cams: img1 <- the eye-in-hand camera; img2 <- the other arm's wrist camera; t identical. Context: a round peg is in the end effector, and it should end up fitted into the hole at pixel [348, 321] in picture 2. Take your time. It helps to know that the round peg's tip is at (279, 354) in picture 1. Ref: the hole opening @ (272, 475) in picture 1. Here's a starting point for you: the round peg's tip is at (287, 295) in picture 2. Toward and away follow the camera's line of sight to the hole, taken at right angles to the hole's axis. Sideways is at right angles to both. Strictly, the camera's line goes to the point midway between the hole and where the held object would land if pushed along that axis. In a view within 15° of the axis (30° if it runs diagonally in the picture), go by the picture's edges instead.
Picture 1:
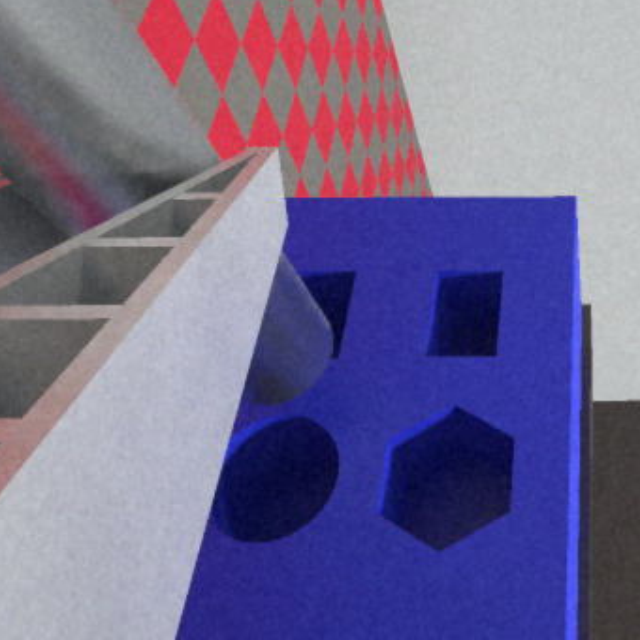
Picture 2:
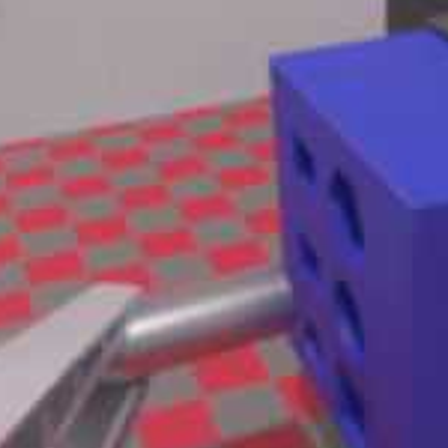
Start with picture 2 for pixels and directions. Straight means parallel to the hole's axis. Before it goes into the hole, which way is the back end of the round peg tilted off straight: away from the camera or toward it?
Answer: The back end is tilted 4.7° toward the camera.
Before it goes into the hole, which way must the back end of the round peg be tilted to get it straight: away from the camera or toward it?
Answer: The back end must be tilted 4.7° away from the camera.
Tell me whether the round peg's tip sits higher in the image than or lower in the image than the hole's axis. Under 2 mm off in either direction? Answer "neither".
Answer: Higher
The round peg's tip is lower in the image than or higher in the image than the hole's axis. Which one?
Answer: Higher
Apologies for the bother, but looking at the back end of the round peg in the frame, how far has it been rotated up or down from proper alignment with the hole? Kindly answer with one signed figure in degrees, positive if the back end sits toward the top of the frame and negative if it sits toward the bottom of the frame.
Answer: -3.9°
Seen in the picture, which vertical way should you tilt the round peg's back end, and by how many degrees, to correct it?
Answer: Up, 3.9°
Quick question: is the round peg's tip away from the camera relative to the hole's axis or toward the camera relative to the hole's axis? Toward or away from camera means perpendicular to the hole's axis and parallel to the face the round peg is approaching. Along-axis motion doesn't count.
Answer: Away
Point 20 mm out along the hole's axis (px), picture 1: (238, 432)
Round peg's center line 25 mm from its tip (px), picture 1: (231, 297)
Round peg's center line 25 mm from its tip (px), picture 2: (208, 318)
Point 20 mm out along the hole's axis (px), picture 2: (281, 337)
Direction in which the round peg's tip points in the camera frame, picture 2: [0.92, -0.27, 0.27]
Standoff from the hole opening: 12.3 mm
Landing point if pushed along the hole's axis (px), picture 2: (326, 287)
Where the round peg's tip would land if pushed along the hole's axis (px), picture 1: (296, 383)
